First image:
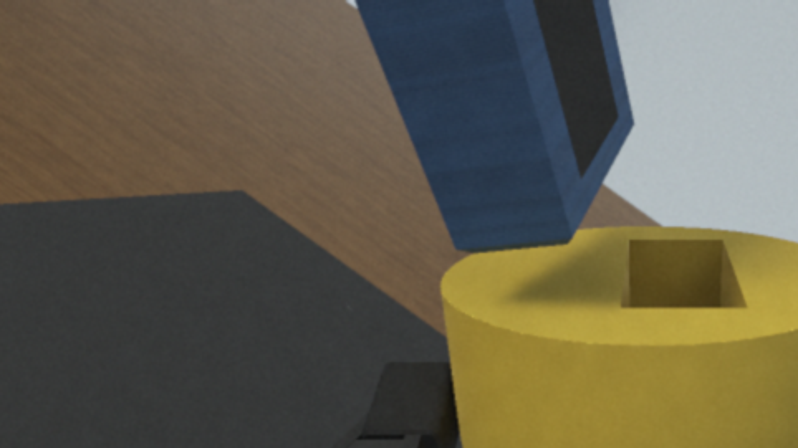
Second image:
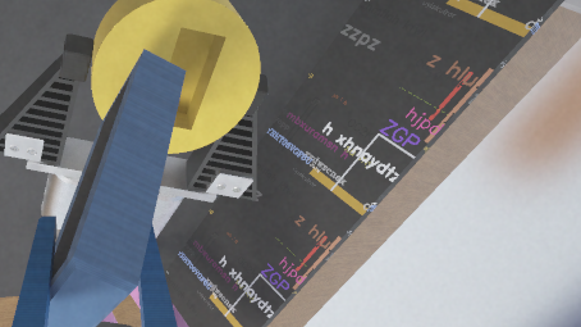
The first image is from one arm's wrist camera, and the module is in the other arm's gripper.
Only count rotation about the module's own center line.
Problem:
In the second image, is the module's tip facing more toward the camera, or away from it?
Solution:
Away

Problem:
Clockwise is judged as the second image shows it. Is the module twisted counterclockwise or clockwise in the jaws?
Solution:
Clockwise

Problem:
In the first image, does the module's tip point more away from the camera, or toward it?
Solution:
Away

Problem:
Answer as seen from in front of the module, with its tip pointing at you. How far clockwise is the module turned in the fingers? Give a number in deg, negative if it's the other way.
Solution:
-23

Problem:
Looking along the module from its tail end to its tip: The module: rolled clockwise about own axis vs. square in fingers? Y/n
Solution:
Yes

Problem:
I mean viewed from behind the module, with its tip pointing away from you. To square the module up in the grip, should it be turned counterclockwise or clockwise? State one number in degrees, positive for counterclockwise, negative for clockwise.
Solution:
23
